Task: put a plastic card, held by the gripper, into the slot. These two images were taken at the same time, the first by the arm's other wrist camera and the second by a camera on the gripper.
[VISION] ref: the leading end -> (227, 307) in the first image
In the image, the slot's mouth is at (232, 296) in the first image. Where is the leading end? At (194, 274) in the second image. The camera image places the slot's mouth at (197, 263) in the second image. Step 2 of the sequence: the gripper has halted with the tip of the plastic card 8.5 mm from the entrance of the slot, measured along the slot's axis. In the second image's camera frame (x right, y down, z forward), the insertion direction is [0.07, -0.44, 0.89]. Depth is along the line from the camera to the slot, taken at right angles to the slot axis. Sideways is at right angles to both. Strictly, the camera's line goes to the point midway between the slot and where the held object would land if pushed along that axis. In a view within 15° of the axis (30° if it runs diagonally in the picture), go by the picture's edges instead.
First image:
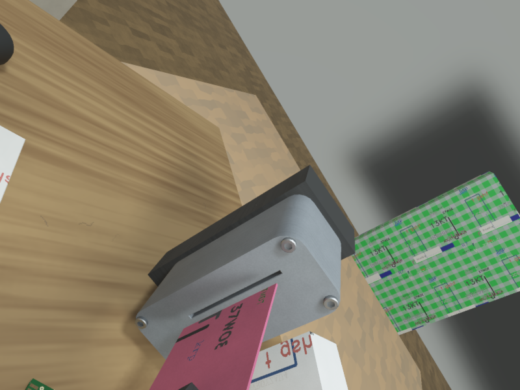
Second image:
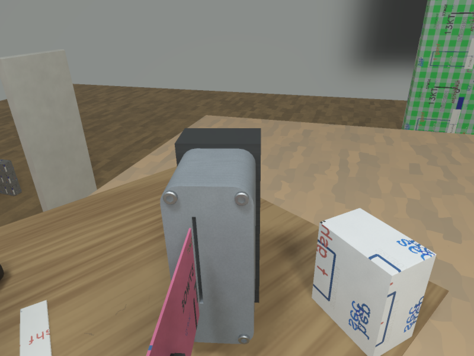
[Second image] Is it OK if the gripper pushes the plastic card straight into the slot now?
Yes. It's lined up and straight, so slide it straight in.
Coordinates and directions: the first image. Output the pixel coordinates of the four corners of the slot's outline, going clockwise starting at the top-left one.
(189, 315), (278, 271), (280, 274), (192, 318)
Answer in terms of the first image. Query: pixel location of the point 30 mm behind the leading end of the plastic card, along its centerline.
(204, 360)
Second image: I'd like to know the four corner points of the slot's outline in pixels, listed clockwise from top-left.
(191, 218), (195, 218), (202, 302), (199, 302)
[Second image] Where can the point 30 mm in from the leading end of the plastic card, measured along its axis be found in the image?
(181, 326)
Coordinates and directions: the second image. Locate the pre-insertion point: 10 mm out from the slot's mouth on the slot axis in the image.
(194, 277)
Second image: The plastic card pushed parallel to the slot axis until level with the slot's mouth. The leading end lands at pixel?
(197, 262)
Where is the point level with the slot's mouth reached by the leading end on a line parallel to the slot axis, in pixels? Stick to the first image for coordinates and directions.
(233, 295)
